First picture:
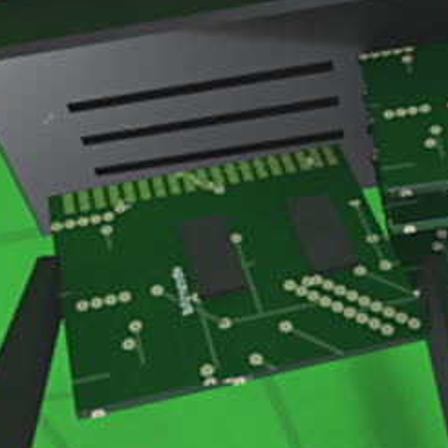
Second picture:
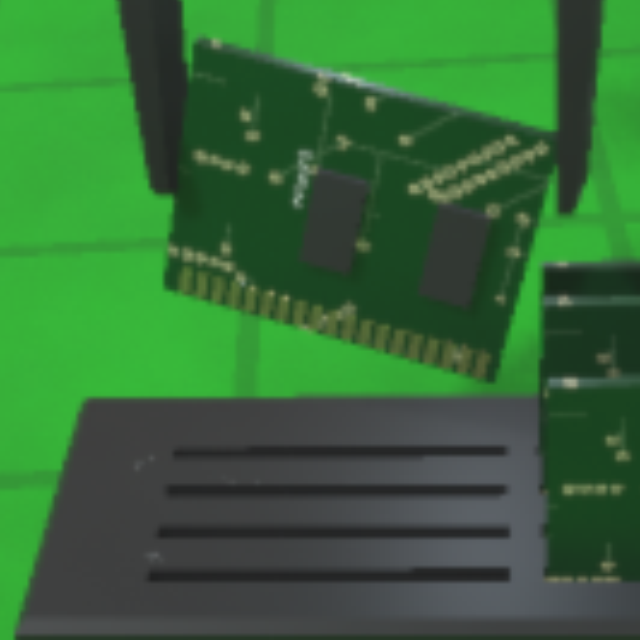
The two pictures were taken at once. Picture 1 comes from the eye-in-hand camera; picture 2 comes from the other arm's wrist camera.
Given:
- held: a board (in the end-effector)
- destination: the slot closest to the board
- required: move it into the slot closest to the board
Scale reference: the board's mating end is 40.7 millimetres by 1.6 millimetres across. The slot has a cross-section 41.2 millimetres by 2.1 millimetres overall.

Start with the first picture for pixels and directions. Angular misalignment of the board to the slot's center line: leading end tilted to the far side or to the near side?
far side
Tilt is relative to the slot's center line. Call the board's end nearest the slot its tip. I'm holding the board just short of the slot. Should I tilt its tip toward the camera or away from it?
Toward the camera.
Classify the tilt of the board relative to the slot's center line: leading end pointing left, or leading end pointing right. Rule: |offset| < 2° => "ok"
left
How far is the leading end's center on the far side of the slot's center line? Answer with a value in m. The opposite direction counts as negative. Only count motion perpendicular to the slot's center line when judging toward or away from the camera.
0.0000
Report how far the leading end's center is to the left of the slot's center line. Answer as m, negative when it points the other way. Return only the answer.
0.0002
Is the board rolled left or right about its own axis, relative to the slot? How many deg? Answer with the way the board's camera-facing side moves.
right, 11°
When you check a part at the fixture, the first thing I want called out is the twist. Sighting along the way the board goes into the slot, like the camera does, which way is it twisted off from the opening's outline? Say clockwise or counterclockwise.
clockwise
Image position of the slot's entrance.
x=198, y=87
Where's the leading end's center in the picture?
x=197, y=172
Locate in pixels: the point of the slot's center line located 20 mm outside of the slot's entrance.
x=198, y=183
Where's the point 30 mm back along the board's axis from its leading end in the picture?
x=255, y=353
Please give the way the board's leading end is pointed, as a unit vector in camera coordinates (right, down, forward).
[-0.25, -0.60, 0.76]
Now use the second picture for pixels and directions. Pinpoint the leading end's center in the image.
x=328, y=333
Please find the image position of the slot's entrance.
x=339, y=452
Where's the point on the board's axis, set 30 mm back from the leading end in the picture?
x=372, y=110
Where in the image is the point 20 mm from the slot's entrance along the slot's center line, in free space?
x=328, y=318
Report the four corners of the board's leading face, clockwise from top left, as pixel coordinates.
x=167, y=283, x=495, y=377, x=492, y=385, x=163, y=290
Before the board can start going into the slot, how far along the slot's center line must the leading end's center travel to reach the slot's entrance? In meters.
0.0178 m
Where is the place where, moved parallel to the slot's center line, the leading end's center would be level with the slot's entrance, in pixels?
x=337, y=452
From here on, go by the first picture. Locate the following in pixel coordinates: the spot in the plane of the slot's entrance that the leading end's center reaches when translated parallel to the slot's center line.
x=197, y=87
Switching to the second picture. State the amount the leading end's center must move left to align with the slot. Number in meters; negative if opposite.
-0.0002
